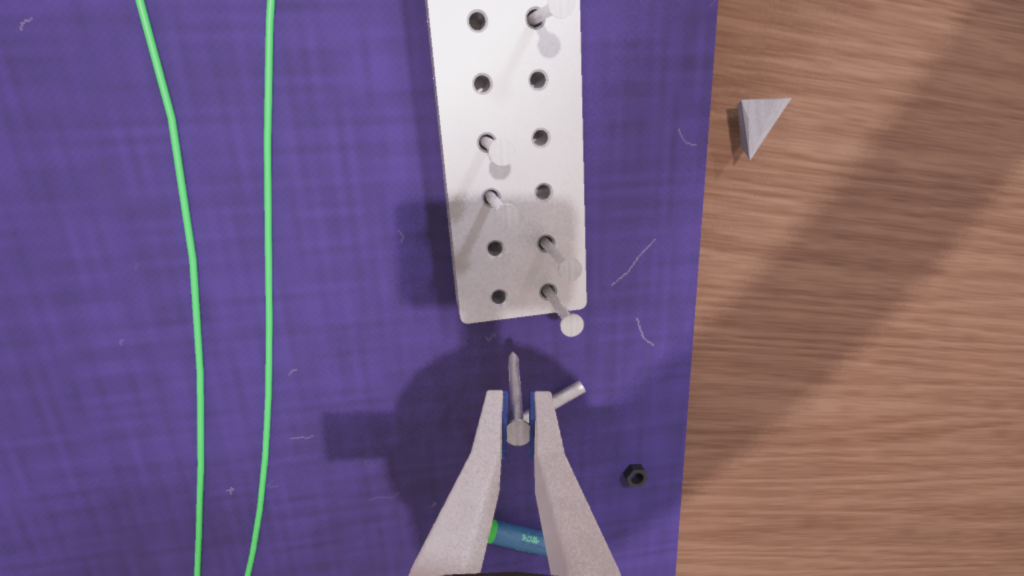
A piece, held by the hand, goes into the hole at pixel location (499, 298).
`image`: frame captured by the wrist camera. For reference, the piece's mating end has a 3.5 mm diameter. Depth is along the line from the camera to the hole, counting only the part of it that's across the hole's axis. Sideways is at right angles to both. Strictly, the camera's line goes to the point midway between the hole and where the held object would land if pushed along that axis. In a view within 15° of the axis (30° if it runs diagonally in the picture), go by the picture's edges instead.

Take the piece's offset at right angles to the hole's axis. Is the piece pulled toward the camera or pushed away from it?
pushed

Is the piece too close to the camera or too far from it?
Too far

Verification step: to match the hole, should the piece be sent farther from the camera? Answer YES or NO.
NO

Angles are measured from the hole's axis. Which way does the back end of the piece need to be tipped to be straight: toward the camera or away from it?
The back end needs to be tipped away from the camera.

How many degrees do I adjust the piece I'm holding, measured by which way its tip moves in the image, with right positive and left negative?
-8°

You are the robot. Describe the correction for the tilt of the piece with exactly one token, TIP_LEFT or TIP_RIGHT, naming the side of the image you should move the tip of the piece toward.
TIP_LEFT
